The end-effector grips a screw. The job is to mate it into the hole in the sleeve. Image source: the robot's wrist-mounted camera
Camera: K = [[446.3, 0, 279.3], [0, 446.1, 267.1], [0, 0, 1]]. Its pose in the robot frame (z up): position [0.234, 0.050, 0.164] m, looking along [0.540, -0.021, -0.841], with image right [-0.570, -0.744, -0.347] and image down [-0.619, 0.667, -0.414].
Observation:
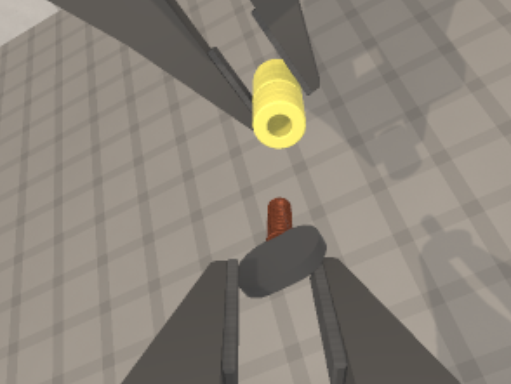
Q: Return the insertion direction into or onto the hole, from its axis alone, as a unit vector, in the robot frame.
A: [0.84, -0.49, -0.23]
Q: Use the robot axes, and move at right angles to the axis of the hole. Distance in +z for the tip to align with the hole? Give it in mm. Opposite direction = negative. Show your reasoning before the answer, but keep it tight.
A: Move right ≈ 1.2 mm, along [-0.54, -0.79, -0.31]
Move away from the camera ≈ -0.3 mm, along [-0.03, 0.38, -0.92]
z: 1.2 × -0.31 + -0.3 × -0.92 = -0.1 mm
Answer: -0.1
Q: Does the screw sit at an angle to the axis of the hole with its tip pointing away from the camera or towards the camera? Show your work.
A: Tip at (279, 207)
20 mm back along its center line: (279, 266)
If it were straight, that would be at (284, 283)
The difference has a component of 15.3 px towards the camera
At about 3.74 px/mm, that's 15.3 / 3.74 = 4.1 mm
Its rear end leans asin(4.1 / 20) = 12° that way, so its tip points away from the camera
Answer: Away
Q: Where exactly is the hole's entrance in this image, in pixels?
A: (279, 126)
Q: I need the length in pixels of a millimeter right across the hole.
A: 4.0
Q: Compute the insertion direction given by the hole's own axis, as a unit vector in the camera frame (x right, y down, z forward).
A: [-0.04, -0.75, 0.66]
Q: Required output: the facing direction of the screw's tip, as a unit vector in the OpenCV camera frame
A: [0.00, -0.61, 0.80]
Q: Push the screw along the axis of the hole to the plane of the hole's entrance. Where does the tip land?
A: (274, 128)
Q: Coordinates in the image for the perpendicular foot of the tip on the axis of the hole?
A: (285, 206)
